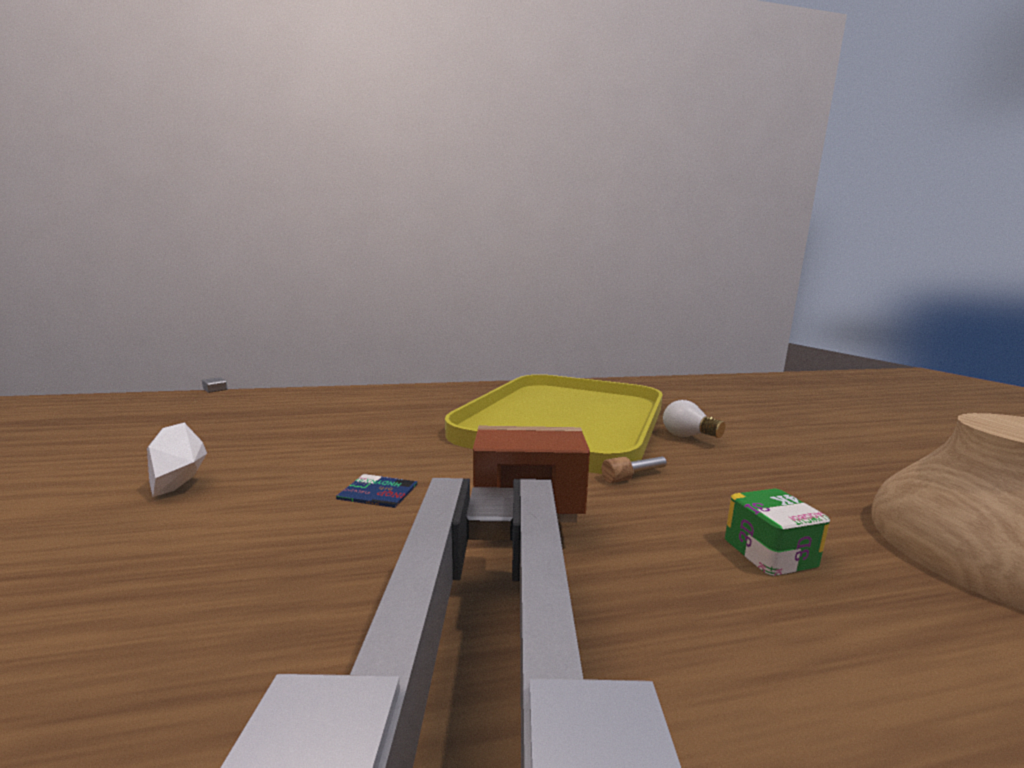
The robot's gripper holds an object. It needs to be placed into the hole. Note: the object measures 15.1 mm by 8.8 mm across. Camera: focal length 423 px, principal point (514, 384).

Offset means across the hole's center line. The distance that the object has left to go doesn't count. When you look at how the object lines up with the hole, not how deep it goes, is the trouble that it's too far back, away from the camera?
Yes

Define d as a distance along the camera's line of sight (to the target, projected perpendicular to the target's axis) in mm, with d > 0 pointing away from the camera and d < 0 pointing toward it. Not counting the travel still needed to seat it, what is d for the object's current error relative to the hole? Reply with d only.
2.6

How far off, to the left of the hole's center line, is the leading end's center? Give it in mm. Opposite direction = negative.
12.3

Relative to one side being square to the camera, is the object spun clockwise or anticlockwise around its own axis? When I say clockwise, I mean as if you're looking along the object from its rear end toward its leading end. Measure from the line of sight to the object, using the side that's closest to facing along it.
Anticlockwise

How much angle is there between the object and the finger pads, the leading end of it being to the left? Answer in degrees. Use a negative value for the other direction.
0
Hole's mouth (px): (526, 483)
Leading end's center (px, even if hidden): (493, 497)
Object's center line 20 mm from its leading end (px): (489, 528)
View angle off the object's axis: 30 degrees
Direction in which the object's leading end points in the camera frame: [0.01, -0.25, 0.97]
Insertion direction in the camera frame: [0.01, -0.25, 0.97]
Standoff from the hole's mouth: 6.6 mm
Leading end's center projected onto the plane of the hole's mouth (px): (494, 488)
